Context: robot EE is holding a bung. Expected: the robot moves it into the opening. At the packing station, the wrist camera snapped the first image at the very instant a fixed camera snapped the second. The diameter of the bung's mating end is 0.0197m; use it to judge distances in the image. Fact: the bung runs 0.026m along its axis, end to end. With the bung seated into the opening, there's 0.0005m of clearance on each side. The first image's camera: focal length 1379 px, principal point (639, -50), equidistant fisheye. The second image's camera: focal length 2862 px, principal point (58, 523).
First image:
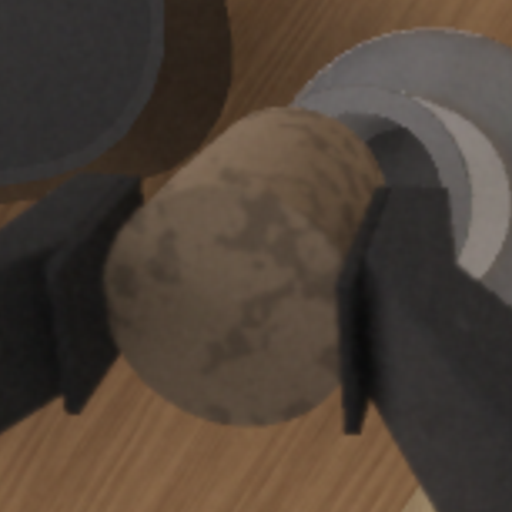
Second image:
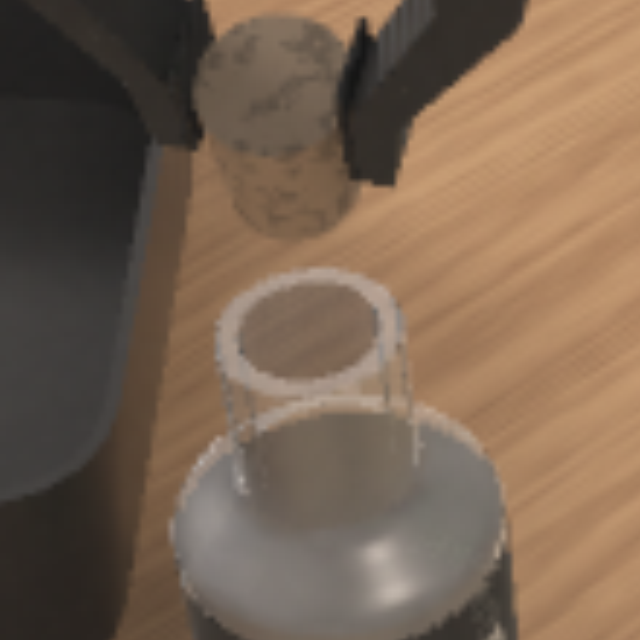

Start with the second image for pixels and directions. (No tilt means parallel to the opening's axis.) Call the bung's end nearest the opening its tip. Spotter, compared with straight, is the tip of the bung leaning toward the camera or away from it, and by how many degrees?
Away from the camera, 22°
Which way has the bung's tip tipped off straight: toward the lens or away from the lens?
Away from the lens, by 22°.
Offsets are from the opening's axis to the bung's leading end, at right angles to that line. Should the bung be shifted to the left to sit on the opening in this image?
Yes
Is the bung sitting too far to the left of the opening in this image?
No
